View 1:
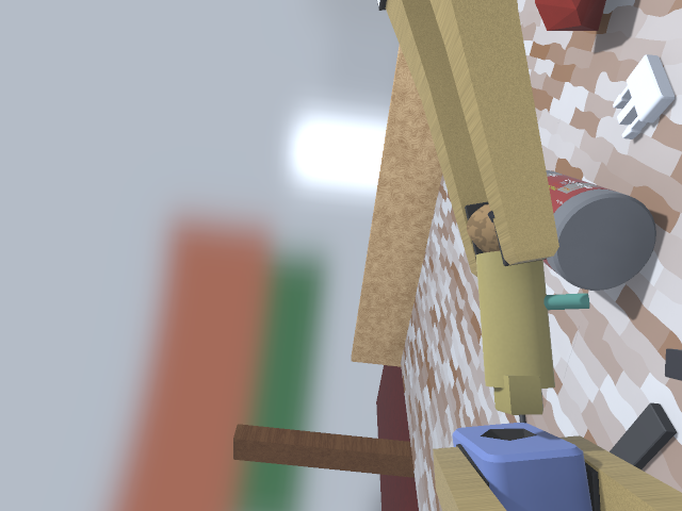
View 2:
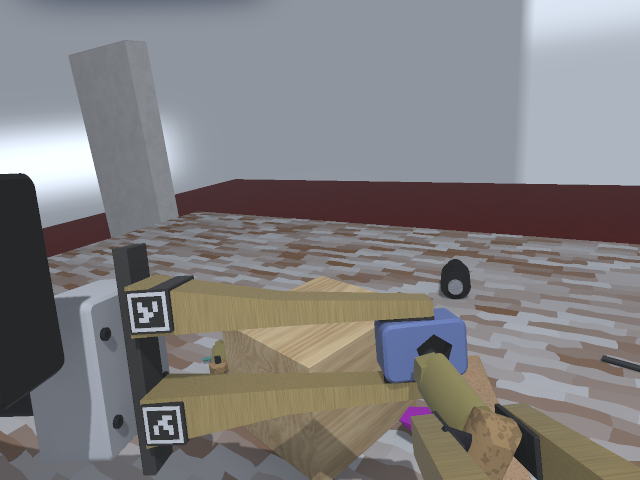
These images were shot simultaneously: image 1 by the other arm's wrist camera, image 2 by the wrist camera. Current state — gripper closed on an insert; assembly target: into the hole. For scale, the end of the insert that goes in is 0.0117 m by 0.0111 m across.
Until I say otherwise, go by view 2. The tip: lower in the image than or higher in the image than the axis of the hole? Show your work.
Tip at (426, 366), hole at (434, 352)
Gap along the axis ≈ 6.1 mm
Pushed straight in, it lands at (421, 360)
Its miss has a component of 7.1 px down in the image
Scale that way ≈ 2.62 px/mm
Offset = 7.1 / 2.62 = 2.7 mm
Answer: lower

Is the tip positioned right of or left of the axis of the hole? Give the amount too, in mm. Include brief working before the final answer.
Tip at (426, 366), hole at (434, 352)
Gap along the axis ≈ 6.1 mm
Pushed straight in, it lands at (421, 360)
Its miss has a component of 13.1 px left
Scale that way ≈ 2.65 px/mm
Offset = 13.1 / 2.65 = 4.9 mm
Answer: left, 4.9 mm

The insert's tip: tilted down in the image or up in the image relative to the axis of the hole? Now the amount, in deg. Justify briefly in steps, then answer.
Tip at (426, 366)
50 mm back along its center line: (492, 458)
If it were straight, that would be at (492, 448)
The difference has a component of 10.8 px down in the image
At about 3.91 px/mm, that's 10.8 / 3.91 = 2.8 mm
Its tail end leans asin(2.8 / 50) = 3° that way, so its tip points up in the image
Answer: up, 3 degrees

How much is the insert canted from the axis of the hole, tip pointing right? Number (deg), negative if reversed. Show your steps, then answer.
Tip at (426, 366)
50 mm back along its center line: (492, 458)
If it were straight, that would be at (492, 448)
The difference has a component of 0.3 px right
At about 4.01 px/mm, that's 0.3 / 4.01 = 0.1 mm
Its tail end leans asin(0.1 / 50) = 0° that way
Answer: 0

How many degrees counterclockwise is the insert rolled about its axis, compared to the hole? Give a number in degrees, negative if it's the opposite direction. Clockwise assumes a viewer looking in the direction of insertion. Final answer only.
-26

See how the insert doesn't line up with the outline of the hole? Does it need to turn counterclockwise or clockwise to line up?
counterclockwise
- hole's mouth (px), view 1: (507, 433)
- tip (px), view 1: (521, 411)
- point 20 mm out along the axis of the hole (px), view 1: (497, 353)
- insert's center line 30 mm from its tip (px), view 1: (511, 289)
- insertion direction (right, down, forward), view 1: [0.08, 0.98, -0.16]
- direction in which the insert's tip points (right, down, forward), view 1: [0.02, 0.99, -0.16]
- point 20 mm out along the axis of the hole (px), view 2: (455, 375)
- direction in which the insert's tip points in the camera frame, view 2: [-0.07, -0.16, 0.98]
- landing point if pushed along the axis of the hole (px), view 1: (525, 437)
